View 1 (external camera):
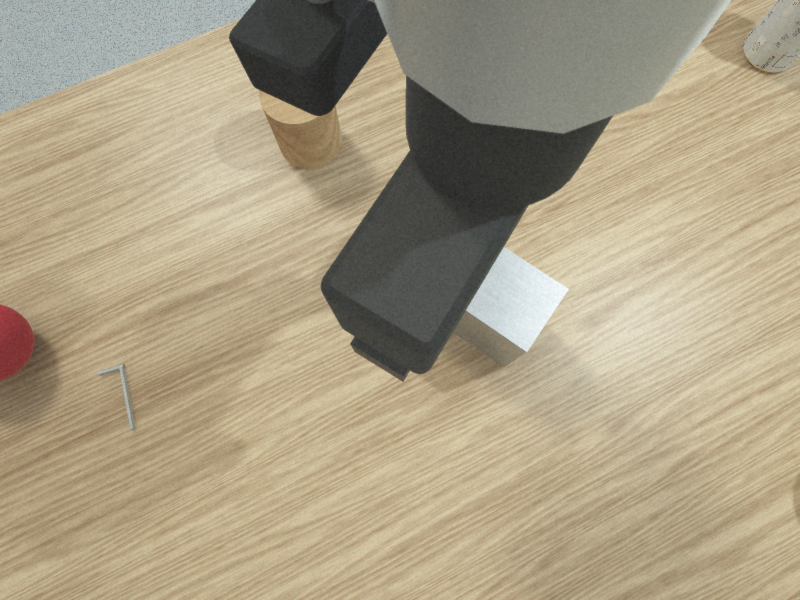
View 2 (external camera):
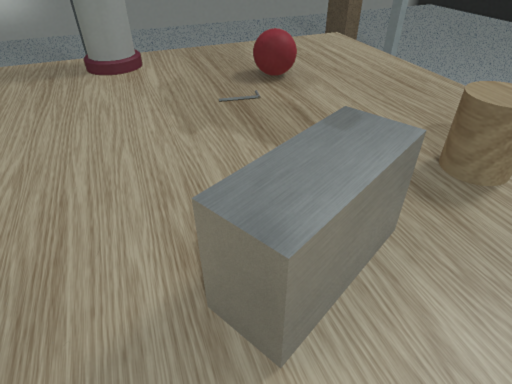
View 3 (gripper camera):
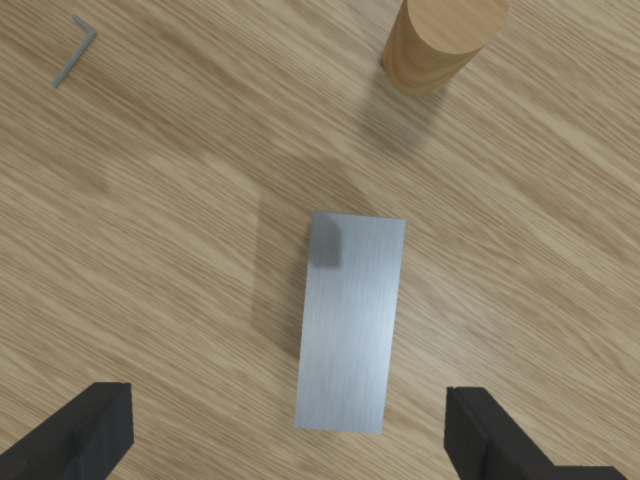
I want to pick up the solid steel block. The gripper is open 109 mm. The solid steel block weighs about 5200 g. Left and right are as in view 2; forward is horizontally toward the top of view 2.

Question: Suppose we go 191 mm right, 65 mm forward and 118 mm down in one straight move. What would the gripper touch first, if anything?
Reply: Nothing
